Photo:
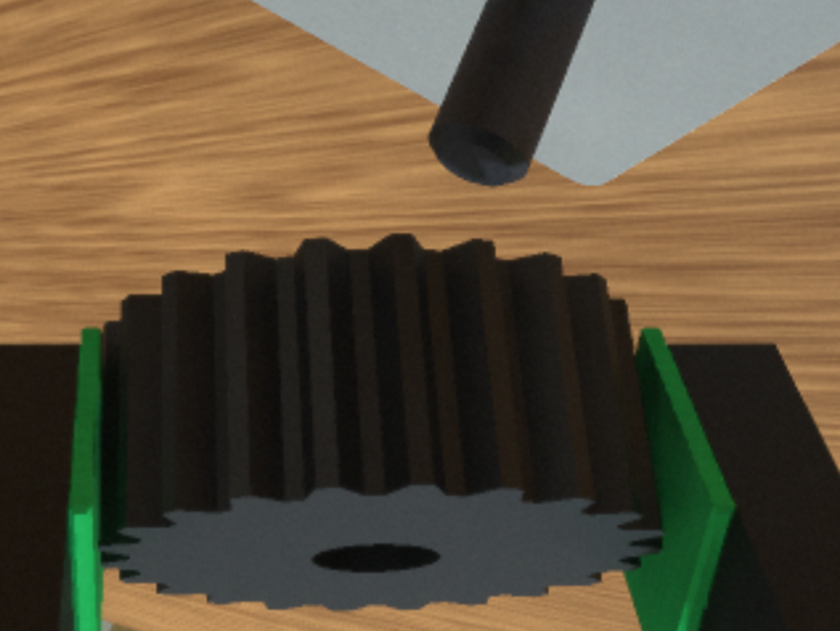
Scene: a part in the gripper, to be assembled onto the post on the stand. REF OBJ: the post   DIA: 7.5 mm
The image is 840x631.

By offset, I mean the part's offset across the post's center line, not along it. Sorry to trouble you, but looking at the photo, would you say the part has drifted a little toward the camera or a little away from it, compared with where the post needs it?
toward
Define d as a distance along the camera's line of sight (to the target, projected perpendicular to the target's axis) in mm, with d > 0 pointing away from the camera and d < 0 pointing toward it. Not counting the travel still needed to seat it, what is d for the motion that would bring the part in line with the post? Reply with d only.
4.7
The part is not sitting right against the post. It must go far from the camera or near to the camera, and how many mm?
Far from the camera, by 4.7 mm.
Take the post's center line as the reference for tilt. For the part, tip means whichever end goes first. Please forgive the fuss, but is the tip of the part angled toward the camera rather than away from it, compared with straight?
No
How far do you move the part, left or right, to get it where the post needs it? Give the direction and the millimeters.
2.3 mm right
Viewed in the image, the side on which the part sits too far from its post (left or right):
Left
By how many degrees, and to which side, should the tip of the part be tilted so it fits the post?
25.3° to the right
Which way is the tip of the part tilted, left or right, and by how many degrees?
Left, 25.3 degrees
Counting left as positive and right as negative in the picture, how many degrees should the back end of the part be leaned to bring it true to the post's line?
25.3°
